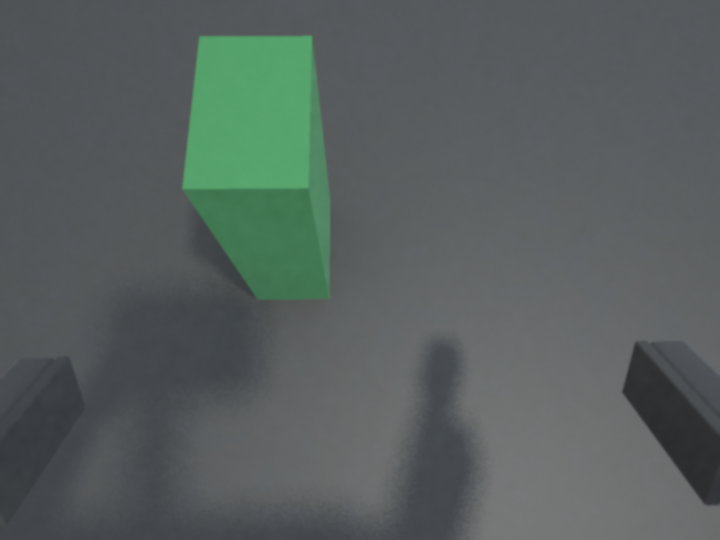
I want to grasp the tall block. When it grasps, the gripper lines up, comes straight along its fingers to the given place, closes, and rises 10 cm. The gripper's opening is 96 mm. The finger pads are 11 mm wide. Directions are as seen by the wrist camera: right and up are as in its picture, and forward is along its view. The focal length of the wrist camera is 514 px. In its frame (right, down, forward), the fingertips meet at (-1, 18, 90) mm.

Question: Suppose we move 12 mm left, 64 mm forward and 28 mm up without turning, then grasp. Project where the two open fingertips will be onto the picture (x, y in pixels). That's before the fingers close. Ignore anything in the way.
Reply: (156, 240) and (477, 232)

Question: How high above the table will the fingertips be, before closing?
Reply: 29 mm

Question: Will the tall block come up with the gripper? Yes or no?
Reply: Yes

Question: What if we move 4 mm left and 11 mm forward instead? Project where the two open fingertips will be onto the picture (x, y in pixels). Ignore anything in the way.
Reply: (90, 368) and (577, 355)

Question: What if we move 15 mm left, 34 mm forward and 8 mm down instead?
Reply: (93, 382) and (493, 371)

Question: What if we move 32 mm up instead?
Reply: (79, 195) and (627, 182)
